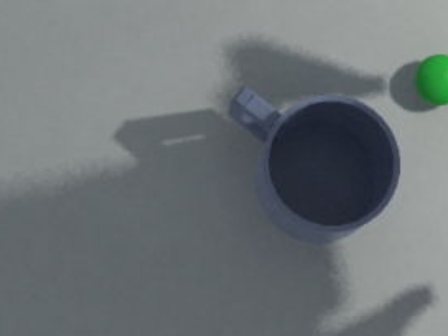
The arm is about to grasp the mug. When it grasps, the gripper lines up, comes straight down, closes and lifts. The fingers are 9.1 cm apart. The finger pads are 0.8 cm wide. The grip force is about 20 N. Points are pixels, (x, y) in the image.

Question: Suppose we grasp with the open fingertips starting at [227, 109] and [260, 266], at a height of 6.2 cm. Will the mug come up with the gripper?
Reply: No.
